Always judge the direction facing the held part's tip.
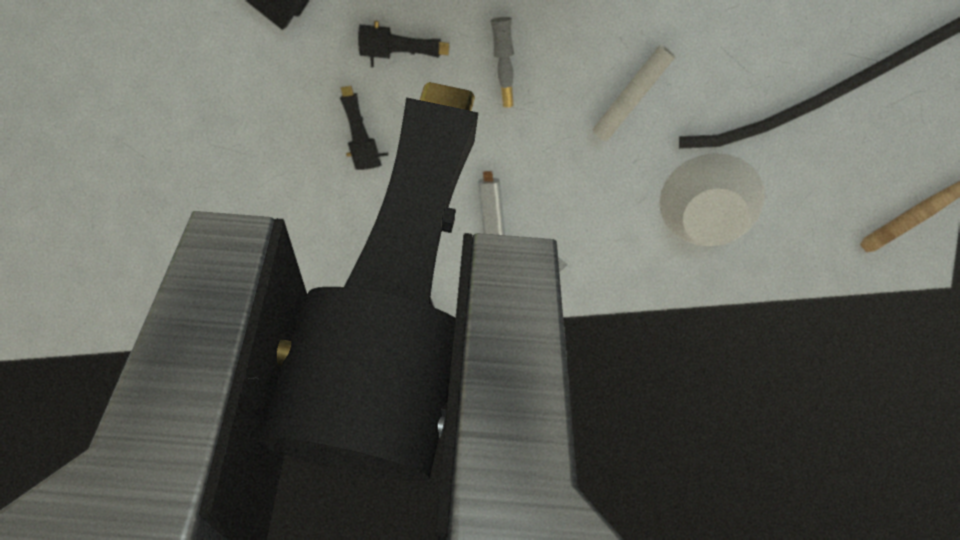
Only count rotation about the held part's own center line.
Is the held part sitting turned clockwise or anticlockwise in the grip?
anticlockwise
